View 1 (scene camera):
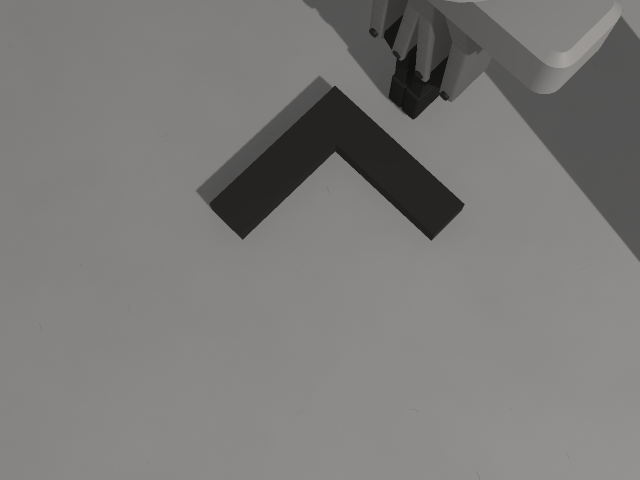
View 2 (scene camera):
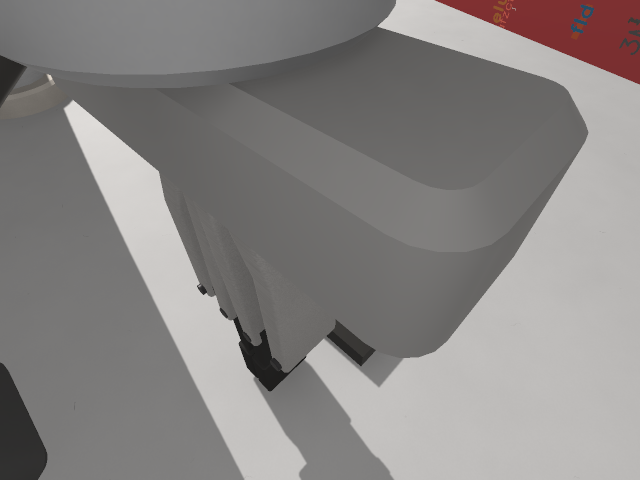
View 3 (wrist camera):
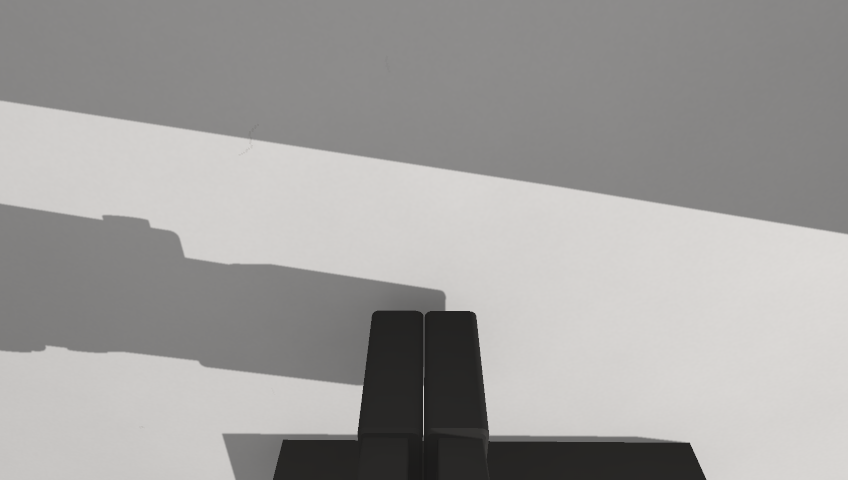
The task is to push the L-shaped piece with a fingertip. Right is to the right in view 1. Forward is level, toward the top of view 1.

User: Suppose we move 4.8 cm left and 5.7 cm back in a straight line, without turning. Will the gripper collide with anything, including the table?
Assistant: Yes
